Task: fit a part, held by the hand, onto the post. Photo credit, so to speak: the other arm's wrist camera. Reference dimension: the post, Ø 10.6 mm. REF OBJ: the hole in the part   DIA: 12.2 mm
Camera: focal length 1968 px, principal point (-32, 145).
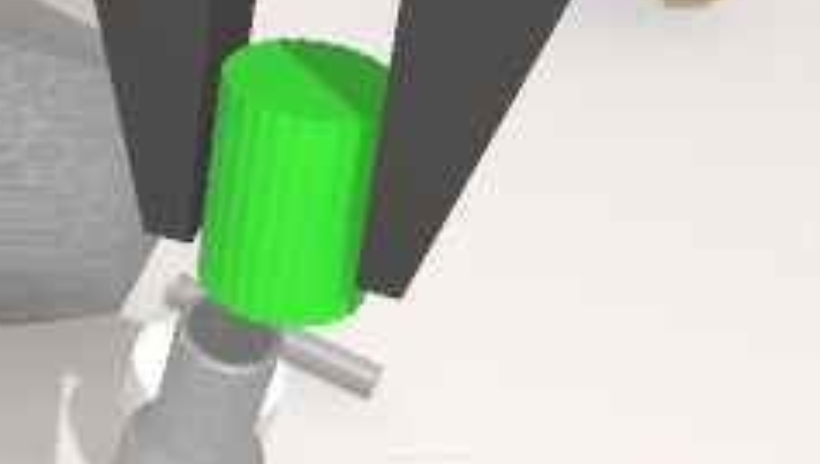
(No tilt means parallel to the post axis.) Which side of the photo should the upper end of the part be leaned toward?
The right.
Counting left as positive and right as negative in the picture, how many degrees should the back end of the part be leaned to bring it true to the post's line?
-8°
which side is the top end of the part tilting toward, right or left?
left
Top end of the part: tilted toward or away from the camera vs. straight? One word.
away
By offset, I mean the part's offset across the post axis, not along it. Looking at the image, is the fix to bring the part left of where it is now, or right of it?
The fix is to bring it left.
